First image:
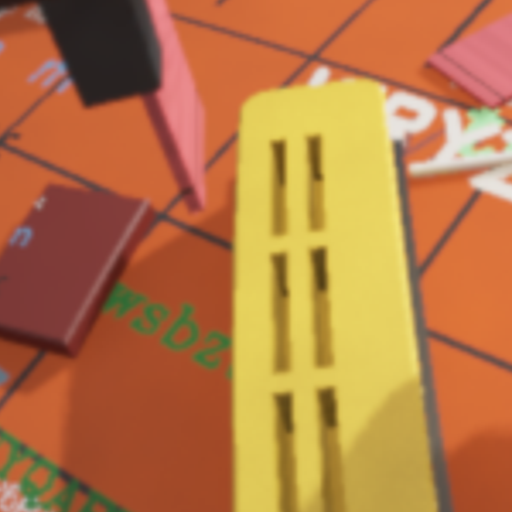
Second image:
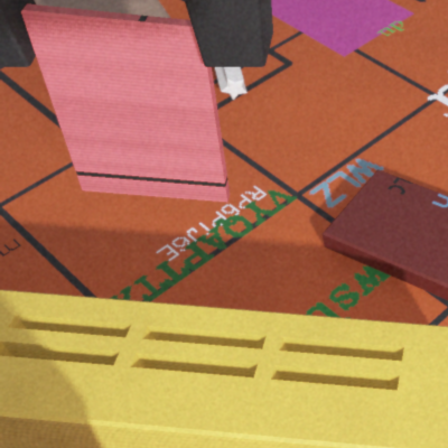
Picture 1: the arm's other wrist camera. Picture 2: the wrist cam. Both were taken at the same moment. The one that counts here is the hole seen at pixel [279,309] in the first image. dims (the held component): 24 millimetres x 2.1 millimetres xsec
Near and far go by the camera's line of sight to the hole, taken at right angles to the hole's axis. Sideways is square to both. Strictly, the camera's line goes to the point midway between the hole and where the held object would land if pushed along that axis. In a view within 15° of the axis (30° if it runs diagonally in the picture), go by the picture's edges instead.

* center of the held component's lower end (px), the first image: (196, 158)
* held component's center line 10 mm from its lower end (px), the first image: (173, 100)
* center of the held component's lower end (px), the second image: (157, 193)
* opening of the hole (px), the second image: (204, 337)
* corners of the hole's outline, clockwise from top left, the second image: (147, 325), (266, 335), (262, 349), (141, 339)
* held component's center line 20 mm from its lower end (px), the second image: (132, 91)
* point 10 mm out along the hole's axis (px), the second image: (190, 308)
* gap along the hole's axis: 36.2 mm
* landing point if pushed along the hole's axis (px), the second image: (211, 317)
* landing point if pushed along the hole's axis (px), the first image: (249, 313)
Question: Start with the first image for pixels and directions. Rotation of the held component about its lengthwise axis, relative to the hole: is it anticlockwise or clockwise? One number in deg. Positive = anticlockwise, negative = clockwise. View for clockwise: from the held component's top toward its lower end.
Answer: 6
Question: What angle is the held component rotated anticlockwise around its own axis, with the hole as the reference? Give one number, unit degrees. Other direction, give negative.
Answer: 6
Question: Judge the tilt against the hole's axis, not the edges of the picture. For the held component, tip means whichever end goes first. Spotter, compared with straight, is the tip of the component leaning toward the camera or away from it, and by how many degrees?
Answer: Toward the camera, 7°
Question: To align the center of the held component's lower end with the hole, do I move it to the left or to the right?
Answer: right
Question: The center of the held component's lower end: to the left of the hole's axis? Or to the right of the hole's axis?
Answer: left
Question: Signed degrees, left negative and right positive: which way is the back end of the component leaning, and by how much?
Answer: -3°
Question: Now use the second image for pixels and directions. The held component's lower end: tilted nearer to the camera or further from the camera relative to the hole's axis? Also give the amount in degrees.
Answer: 1° nearer
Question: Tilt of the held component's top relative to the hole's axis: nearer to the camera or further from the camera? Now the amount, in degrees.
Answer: 1° further
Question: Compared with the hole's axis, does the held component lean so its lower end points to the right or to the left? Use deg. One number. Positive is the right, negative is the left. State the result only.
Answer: -8
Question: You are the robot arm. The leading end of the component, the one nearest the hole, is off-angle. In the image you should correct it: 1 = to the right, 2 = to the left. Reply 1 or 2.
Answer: 1
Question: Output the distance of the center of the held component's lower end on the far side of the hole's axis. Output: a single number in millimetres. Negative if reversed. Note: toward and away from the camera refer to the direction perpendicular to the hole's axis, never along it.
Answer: 4.2
